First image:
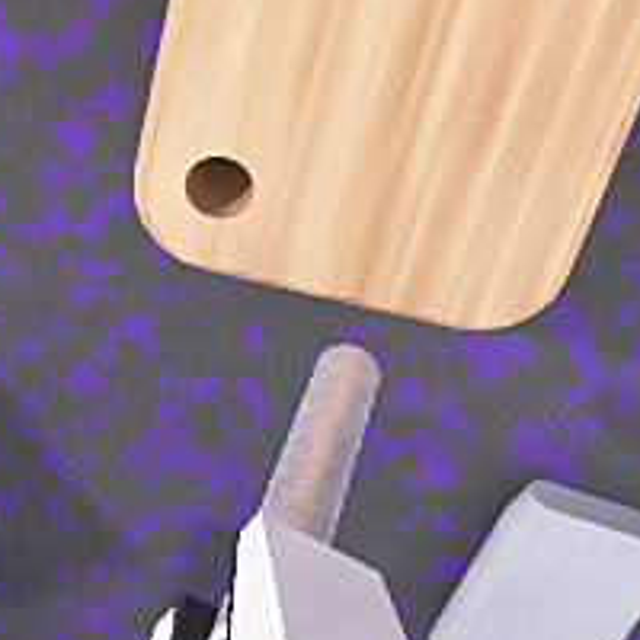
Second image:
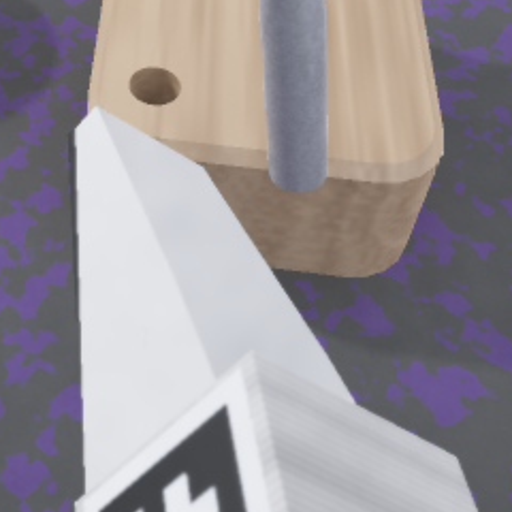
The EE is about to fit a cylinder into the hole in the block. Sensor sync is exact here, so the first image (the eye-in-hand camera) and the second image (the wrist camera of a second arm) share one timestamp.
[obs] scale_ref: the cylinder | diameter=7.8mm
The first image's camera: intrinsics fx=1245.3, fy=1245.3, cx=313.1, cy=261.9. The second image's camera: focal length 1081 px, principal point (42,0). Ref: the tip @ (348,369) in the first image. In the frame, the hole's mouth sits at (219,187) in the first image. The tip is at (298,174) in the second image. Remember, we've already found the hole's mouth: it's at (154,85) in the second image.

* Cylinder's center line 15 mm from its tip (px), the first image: (325,438)
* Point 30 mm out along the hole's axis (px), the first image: (190,330)
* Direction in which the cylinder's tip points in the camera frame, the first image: [0.20, -0.43, 0.88]
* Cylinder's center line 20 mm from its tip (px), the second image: (294,68)
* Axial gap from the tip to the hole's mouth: 4 mm
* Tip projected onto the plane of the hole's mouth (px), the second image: (292,193)
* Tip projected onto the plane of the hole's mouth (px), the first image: (349,349)

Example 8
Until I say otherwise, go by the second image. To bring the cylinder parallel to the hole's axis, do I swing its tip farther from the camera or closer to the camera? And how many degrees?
0°

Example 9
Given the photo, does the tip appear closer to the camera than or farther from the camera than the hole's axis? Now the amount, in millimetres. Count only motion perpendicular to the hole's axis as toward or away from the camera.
15 mm closer

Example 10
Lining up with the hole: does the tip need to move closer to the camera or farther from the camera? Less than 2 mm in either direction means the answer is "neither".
Farther

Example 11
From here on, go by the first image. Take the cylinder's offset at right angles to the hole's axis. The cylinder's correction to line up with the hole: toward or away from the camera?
Toward

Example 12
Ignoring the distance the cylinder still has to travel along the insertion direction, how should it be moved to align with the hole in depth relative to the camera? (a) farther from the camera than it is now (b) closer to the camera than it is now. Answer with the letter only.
b
